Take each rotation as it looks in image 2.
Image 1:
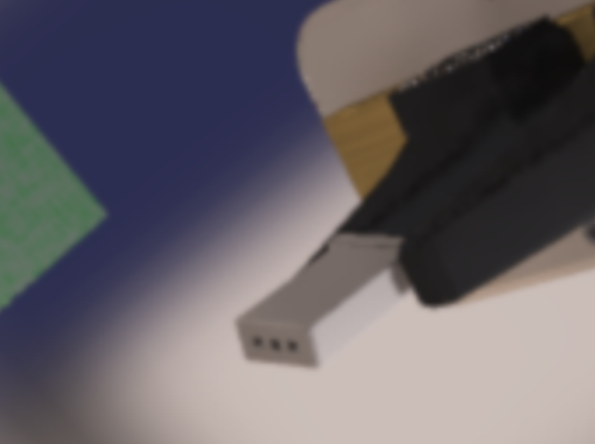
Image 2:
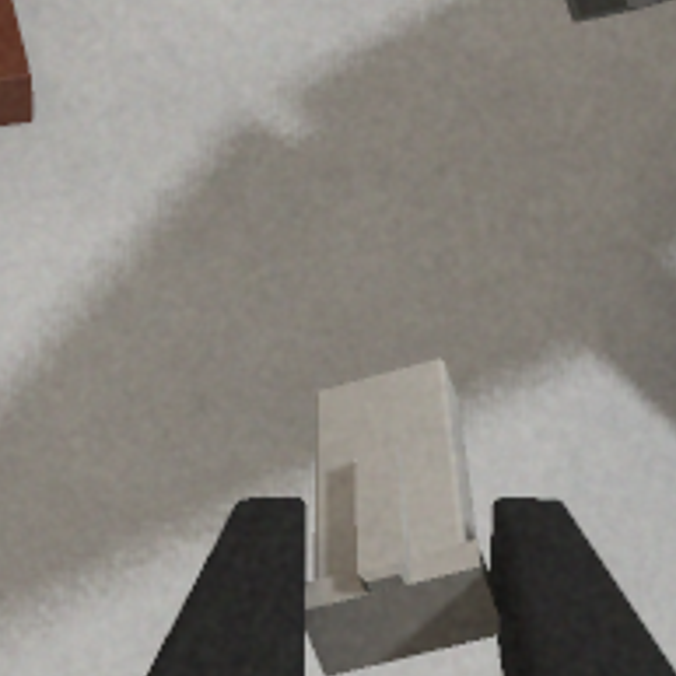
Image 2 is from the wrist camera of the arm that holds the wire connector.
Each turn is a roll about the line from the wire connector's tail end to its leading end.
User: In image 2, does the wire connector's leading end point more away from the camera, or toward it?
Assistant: Away
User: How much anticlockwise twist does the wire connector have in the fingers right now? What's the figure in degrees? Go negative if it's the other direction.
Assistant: 18.2
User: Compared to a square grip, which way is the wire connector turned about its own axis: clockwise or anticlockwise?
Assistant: Anticlockwise
